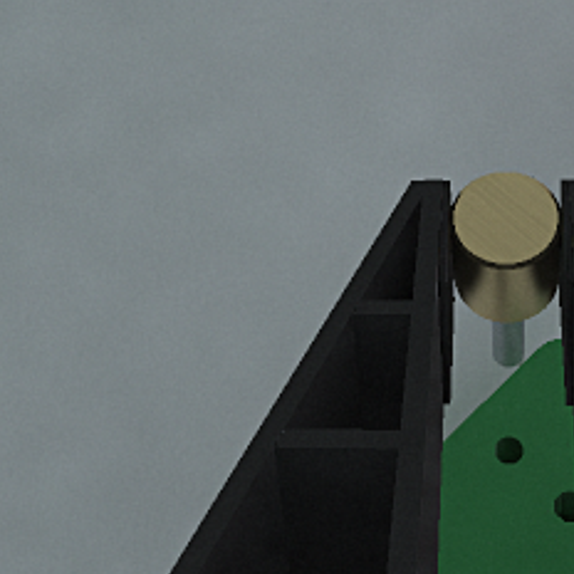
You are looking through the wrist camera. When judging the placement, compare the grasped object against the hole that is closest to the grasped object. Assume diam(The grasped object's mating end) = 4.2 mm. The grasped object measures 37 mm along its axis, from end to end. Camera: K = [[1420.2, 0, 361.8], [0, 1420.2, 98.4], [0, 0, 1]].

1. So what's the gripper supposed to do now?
It's lined up and straight, so slide it straight in.
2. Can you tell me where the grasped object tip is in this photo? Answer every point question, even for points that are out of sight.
(508, 354)
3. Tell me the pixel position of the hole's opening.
(509, 450)
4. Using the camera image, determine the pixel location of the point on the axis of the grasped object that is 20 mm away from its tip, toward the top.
(506, 287)
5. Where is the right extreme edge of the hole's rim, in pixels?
(523, 450)
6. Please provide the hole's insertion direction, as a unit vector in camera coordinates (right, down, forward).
[0.09, 0.56, 0.83]
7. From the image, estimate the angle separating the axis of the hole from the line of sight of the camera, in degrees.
20
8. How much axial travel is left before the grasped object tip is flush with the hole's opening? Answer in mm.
36.7 mm
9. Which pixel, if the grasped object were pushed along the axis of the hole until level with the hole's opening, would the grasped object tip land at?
(509, 450)
